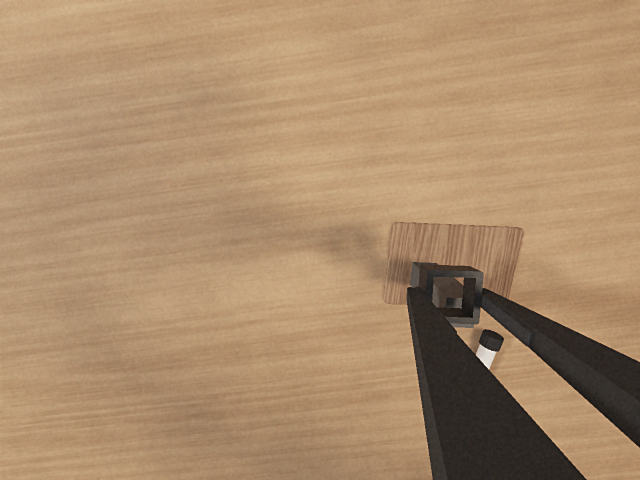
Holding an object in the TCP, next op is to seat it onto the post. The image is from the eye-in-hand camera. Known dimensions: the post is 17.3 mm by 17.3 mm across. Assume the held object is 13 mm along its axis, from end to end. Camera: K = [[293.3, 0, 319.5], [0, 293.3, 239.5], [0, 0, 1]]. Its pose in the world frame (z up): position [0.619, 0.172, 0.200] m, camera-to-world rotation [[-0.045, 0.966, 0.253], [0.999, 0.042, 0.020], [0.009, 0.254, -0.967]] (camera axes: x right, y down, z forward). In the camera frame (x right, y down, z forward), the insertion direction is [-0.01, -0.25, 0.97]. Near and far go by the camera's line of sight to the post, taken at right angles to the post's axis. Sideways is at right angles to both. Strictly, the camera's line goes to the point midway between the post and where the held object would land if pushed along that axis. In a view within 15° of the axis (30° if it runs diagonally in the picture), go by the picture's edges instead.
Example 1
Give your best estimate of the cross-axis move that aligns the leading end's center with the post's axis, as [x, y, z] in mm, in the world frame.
[14.8, 12.9, 0.0]
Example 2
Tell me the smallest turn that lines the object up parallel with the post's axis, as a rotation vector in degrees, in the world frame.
[-4, 8, 0]
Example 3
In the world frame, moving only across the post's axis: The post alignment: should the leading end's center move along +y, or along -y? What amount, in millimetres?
+y, 12.9 mm
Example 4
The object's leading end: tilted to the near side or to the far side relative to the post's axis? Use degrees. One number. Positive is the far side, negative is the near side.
8
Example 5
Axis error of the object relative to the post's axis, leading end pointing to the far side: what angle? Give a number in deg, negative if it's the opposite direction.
8
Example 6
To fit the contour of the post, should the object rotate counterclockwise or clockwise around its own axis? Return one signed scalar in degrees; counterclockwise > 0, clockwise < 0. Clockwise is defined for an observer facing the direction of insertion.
-2
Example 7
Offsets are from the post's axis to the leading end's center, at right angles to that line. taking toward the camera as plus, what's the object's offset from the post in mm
+19.5 mm
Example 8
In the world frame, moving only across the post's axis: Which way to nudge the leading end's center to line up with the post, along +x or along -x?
+x
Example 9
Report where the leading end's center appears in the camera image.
x=443, y=289
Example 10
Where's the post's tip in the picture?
x=460, y=313
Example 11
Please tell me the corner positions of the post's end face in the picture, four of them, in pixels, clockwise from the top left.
x=446, y=297, x=479, y=298, x=473, y=328, x=441, y=326
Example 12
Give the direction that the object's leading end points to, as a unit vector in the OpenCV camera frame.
[0.06, -0.12, 0.99]
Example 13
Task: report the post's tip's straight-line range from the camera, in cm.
17.8 cm
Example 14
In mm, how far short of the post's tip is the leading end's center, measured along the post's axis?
3.9 mm
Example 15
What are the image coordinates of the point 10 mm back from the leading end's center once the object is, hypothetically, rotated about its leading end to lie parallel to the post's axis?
x=452, y=298
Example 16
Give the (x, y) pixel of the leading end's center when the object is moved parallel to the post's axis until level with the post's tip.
x=440, y=286
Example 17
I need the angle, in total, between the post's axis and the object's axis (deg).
9°
